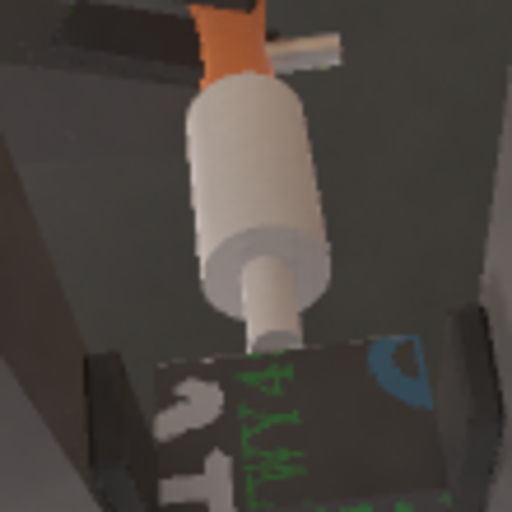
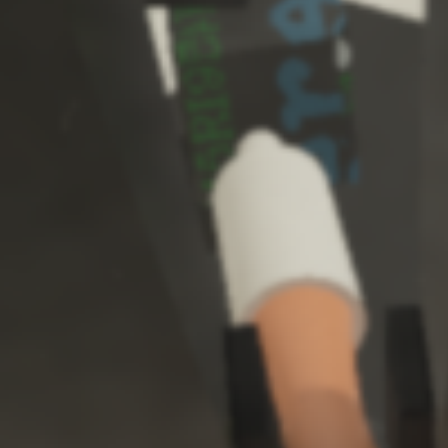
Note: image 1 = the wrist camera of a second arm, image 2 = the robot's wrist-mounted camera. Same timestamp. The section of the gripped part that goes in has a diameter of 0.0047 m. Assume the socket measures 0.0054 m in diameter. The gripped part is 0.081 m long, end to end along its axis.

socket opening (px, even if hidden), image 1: (330, 400)
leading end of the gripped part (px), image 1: (276, 348)
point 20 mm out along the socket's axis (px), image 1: (304, 232)
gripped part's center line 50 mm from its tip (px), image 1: (230, 17)
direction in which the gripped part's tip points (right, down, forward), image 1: [0.06, 0.78, -0.62]
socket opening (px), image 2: (262, 150)
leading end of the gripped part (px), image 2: (259, 150)
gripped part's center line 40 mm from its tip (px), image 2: (315, 390)
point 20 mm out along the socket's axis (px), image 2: (277, 253)
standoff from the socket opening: 6.2 mm
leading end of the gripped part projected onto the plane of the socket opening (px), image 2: (255, 120)
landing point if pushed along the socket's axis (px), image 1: (283, 403)

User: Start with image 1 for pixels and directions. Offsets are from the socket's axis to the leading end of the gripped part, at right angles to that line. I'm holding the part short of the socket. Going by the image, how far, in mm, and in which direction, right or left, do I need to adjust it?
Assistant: 3.9 mm, right

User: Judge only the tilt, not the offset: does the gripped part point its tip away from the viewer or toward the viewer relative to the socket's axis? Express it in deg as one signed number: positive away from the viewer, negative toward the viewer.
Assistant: -3

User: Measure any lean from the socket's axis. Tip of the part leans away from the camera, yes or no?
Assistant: No
